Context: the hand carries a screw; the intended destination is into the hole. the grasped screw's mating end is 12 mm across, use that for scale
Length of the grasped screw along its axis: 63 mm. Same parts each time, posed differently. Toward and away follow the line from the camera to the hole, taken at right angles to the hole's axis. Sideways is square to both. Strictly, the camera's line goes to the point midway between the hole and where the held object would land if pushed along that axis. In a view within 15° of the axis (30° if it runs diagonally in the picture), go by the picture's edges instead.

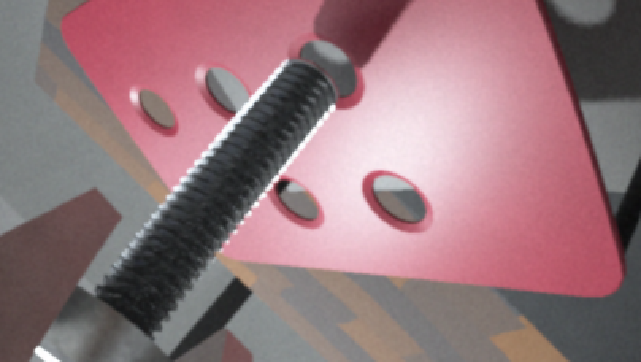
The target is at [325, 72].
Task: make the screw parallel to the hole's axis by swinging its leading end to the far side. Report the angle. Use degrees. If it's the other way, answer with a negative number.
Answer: 3
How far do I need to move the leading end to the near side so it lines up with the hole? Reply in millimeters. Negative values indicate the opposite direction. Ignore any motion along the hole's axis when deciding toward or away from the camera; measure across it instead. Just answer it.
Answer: -1.9

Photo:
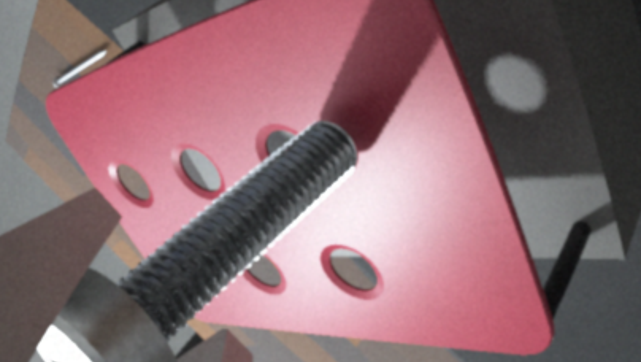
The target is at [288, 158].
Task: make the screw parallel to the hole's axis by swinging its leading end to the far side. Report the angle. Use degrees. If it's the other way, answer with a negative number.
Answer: -1
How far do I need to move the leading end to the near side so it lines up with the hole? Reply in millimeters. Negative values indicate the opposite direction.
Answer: -15.0
